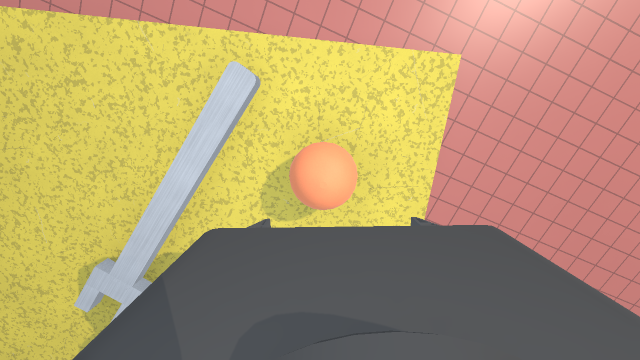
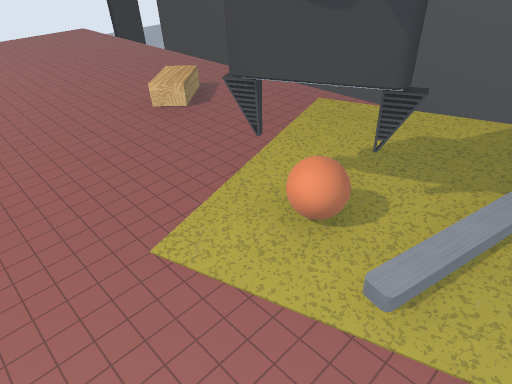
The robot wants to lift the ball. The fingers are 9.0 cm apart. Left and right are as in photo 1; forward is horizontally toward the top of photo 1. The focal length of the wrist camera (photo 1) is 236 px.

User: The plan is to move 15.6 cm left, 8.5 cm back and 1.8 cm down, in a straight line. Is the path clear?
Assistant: Yes.
